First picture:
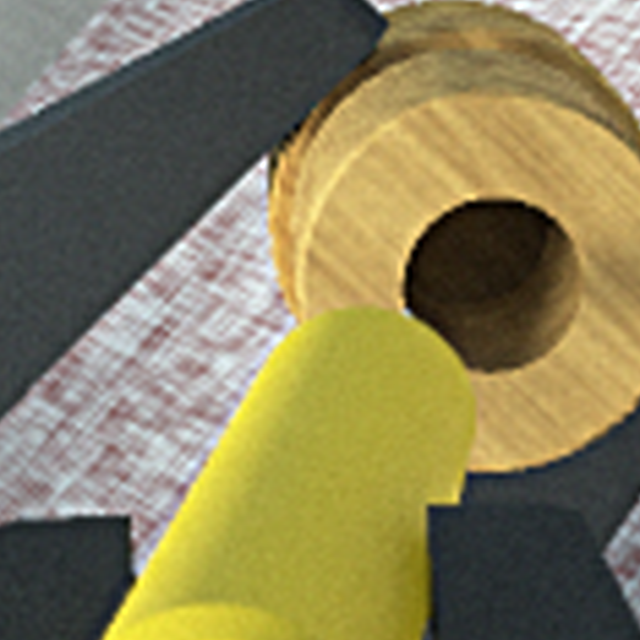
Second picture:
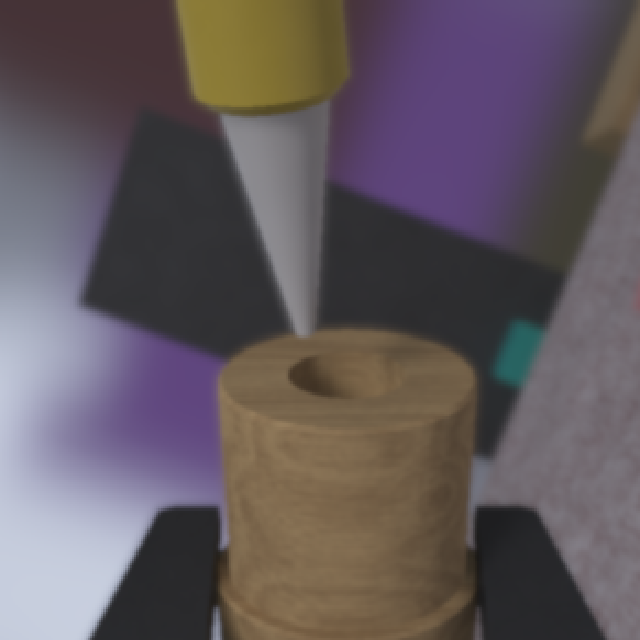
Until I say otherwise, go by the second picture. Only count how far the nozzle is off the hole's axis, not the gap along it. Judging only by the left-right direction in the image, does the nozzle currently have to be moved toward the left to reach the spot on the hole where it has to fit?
No
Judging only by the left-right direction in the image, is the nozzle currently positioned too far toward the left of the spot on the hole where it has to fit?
Yes
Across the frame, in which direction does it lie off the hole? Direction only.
left
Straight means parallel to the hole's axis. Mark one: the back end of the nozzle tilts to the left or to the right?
left
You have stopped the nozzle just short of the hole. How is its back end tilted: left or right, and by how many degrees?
Left, 6°
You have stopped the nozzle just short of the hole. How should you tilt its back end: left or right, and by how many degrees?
Right, 6°
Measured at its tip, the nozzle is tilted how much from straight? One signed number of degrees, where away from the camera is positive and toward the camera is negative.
+6°
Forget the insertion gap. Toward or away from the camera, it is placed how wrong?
Too much toward the camera
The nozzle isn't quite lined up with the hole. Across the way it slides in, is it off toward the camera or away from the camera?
toward
